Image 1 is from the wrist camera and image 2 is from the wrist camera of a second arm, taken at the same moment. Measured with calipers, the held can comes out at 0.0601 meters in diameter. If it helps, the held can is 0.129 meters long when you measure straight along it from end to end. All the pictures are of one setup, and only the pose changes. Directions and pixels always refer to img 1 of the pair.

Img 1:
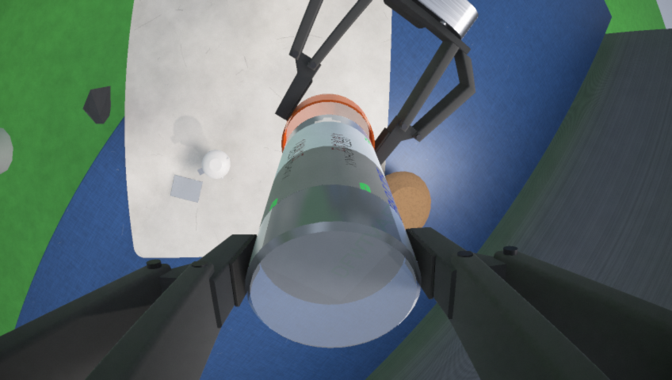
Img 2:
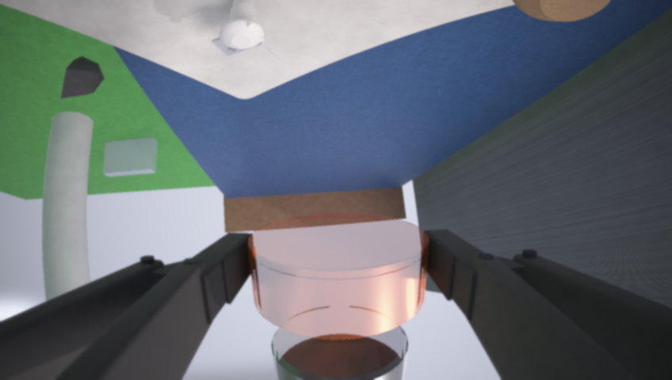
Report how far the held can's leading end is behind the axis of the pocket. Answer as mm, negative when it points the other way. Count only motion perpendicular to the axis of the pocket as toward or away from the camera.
0.0
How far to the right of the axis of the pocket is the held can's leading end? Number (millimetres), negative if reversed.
0.0
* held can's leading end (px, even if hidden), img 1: (328, 157)
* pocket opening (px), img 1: (328, 145)

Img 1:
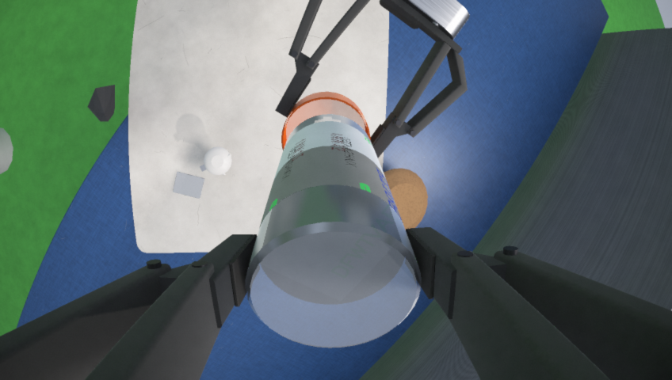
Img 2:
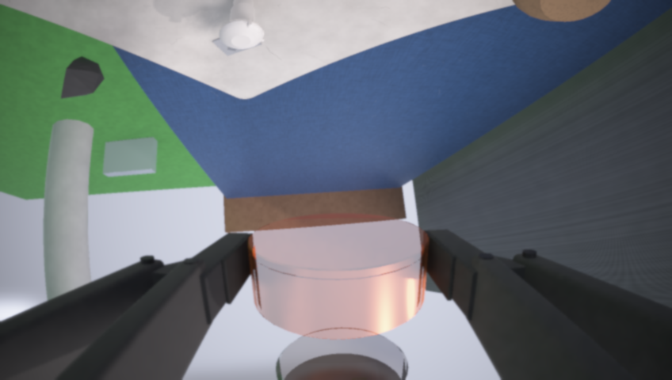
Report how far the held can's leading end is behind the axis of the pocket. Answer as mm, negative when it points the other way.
-0.8
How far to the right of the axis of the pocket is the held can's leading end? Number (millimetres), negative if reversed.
1.6
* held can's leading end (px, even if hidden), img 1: (328, 156)
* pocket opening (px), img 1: (325, 141)

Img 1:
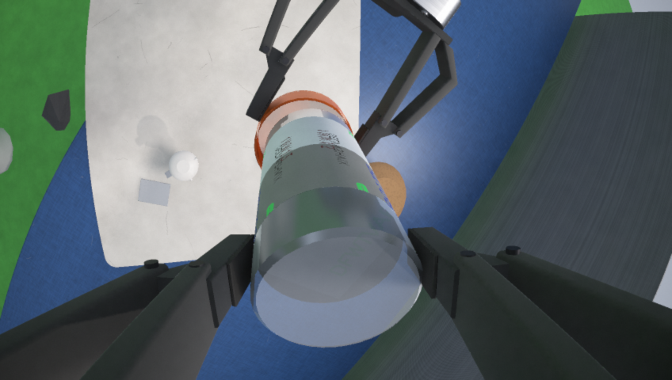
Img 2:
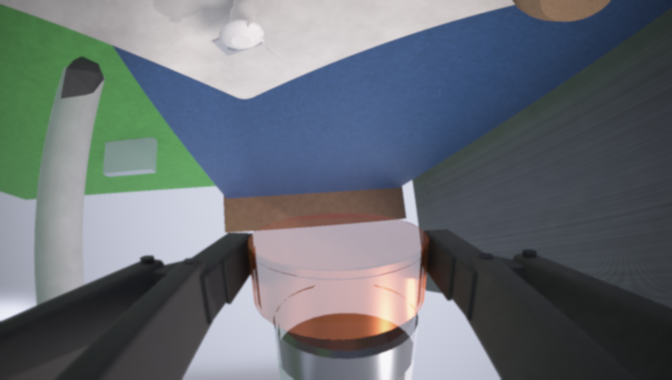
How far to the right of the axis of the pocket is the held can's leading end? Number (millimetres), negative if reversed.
3.2
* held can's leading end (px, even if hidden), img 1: (310, 151)
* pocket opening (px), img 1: (304, 147)
